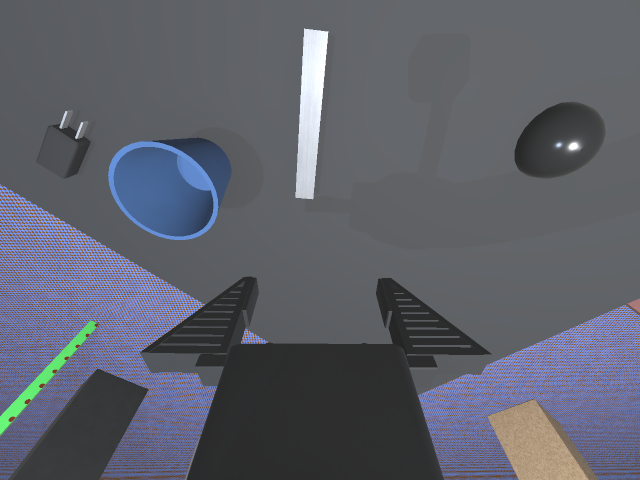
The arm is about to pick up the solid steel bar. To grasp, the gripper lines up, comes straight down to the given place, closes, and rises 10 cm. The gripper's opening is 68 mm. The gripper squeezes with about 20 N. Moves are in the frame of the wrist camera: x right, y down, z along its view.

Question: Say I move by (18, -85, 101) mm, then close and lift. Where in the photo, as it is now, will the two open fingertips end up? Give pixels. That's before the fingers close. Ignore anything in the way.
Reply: (301, 177) and (372, 178)

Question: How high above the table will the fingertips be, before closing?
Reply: 14 mm

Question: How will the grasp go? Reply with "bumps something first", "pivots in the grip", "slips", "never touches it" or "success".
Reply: bumps something first

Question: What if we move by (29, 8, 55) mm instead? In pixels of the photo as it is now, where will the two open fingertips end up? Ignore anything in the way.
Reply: (312, 282) and (398, 283)

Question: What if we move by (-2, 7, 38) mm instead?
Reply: (267, 285) and (362, 286)

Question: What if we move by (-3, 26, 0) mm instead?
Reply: (252, 331) and (371, 331)

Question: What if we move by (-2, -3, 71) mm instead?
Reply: (275, 266) and (356, 266)
